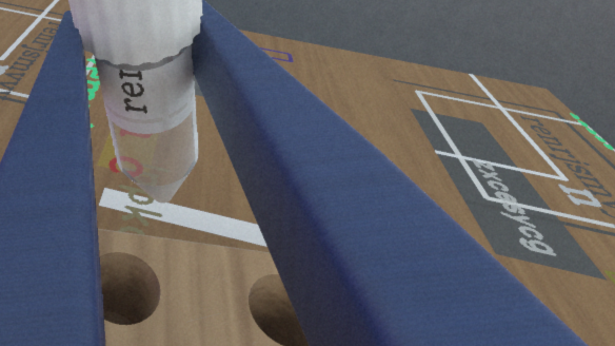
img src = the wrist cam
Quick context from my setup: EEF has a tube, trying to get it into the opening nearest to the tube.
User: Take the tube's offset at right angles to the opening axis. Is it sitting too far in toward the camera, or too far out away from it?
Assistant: Too far out away from it
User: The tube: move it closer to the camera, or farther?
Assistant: Closer
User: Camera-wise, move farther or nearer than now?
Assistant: Nearer
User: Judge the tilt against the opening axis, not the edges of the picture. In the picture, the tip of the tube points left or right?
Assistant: right
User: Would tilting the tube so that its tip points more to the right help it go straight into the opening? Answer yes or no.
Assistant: no
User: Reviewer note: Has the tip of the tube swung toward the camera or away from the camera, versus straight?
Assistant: The tip has swung 8° away from the camera.
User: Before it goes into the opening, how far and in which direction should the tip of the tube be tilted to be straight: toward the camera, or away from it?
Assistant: 8° toward the camera
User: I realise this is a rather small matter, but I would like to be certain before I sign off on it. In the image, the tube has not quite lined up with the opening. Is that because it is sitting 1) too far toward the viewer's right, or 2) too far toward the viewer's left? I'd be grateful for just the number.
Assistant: 1
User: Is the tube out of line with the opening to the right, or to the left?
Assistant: right
